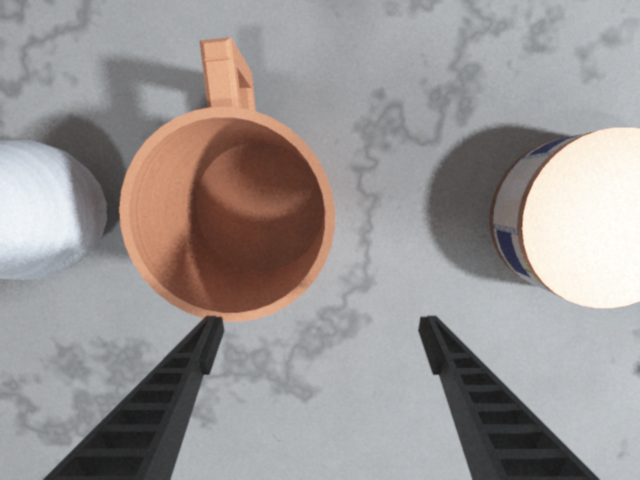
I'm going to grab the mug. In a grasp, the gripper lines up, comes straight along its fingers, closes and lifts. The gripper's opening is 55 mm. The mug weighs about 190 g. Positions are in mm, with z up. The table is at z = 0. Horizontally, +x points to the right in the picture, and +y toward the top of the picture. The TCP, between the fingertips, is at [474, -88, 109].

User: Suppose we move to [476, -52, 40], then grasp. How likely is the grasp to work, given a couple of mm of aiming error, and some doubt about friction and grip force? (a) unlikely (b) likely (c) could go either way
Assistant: b

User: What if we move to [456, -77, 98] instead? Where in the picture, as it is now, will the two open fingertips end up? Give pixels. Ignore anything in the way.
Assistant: [175, 275] and [353, 275]

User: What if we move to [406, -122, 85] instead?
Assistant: [55, 390] and [208, 390]
